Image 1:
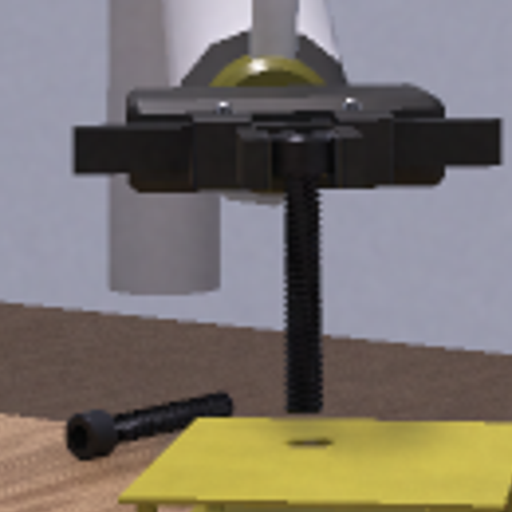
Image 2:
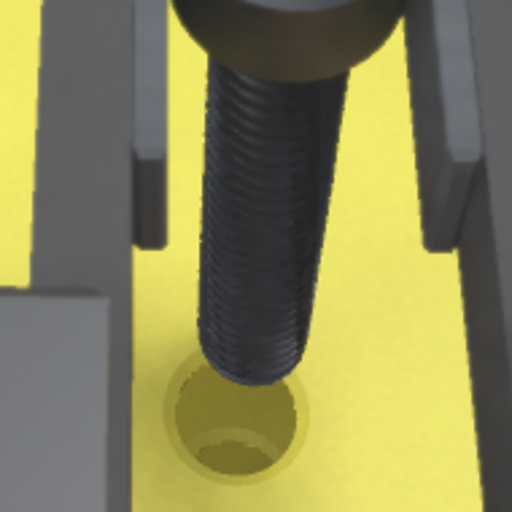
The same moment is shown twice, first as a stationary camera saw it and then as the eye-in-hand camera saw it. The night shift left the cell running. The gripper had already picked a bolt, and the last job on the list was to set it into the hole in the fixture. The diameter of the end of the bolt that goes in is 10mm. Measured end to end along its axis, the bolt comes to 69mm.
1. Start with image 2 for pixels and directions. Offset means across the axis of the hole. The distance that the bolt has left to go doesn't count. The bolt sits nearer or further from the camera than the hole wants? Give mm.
Further, 3.9 mm.

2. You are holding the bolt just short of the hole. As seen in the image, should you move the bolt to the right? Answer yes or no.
No

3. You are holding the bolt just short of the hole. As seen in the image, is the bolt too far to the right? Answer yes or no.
Yes
